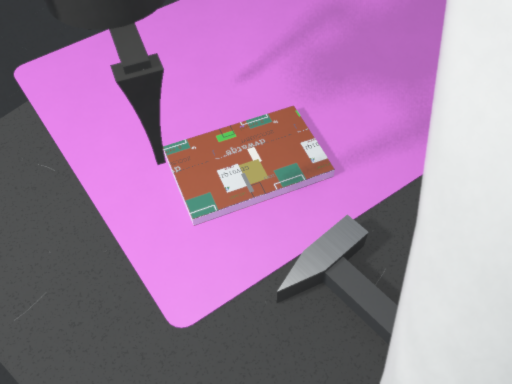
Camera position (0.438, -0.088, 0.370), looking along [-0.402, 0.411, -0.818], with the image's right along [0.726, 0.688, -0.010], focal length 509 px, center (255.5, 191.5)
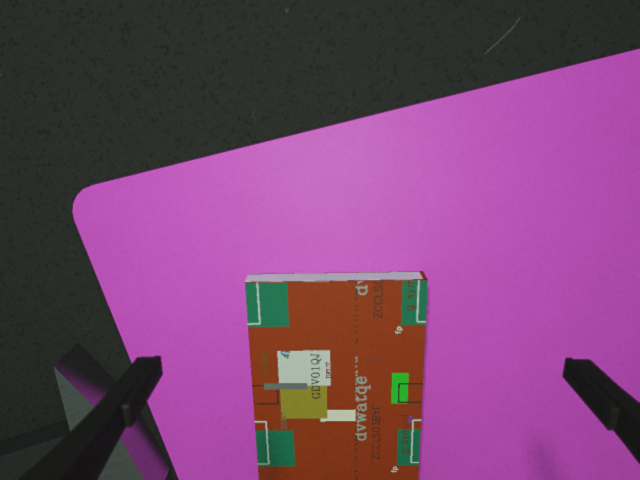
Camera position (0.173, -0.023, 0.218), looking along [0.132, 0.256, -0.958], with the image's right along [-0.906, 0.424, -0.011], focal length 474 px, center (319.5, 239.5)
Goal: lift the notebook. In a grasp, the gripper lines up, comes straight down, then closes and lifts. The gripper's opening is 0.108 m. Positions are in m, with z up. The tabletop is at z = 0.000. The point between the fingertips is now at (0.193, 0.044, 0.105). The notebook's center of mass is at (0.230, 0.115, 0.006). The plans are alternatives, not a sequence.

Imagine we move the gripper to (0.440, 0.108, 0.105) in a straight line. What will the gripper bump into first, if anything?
Nothing

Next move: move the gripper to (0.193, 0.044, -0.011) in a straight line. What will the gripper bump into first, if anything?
The table

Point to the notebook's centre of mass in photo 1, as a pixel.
(247, 161)

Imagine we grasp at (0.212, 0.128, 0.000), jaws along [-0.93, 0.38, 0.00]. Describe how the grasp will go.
A finger hits the notebook on the way in.

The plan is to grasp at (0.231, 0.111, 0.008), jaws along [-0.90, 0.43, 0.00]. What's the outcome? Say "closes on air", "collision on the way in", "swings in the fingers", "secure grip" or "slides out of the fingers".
secure grip

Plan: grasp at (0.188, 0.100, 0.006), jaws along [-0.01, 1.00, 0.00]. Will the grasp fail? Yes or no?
Yes

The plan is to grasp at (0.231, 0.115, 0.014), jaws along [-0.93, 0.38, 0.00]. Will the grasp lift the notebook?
No.

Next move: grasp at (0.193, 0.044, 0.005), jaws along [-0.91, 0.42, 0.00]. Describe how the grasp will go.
The fingers miss it, and close on air.

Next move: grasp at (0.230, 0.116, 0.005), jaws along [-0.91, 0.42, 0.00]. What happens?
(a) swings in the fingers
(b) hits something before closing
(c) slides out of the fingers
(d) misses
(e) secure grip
e

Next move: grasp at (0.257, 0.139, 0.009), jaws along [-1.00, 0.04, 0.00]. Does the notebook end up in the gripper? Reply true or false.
false
